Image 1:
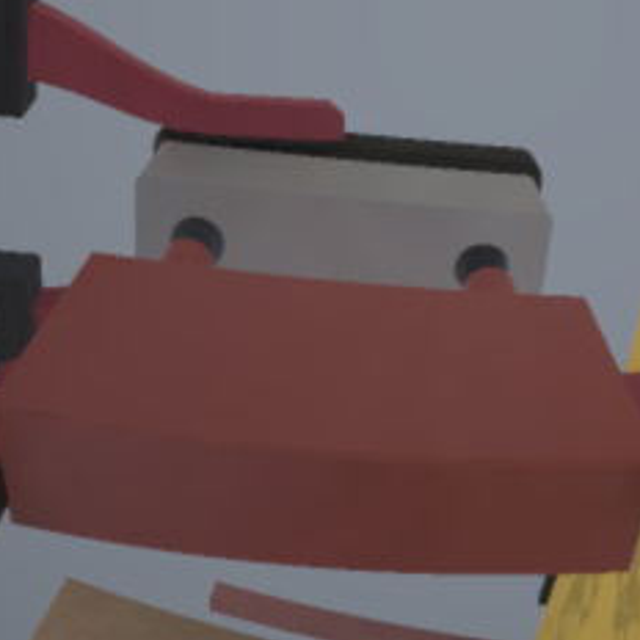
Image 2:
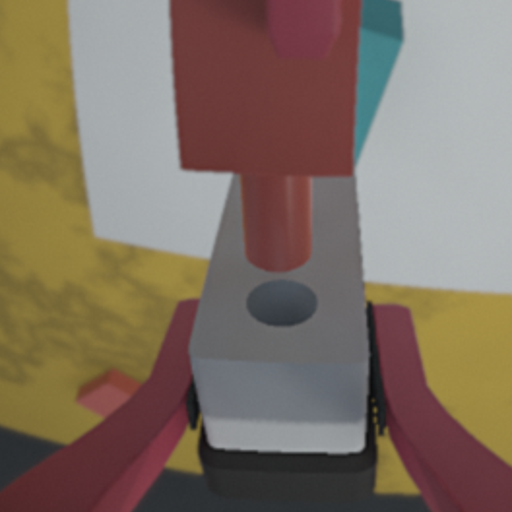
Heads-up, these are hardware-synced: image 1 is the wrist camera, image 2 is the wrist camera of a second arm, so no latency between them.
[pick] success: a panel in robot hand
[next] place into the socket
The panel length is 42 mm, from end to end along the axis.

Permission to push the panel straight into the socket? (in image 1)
Yes. It's lined up and straight, so push it straight in.
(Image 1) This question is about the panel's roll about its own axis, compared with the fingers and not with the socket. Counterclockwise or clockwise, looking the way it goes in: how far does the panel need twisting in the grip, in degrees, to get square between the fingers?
counterclockwise, 5 degrees
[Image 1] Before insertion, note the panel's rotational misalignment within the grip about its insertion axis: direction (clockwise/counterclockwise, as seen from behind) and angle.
Clockwise, 5°
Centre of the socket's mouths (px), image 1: (339, 257)
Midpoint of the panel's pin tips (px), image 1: (338, 277)
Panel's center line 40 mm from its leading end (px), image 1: (322, 497)
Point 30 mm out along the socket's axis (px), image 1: (328, 391)
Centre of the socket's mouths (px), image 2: (291, 203)
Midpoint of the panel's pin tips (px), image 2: (289, 161)
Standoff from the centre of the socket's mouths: 5.7 mm
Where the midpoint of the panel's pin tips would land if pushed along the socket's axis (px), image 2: (290, 202)
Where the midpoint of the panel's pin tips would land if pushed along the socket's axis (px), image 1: (340, 257)
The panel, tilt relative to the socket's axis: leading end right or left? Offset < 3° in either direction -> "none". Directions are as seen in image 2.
none
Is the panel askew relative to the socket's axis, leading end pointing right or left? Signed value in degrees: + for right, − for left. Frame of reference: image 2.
0
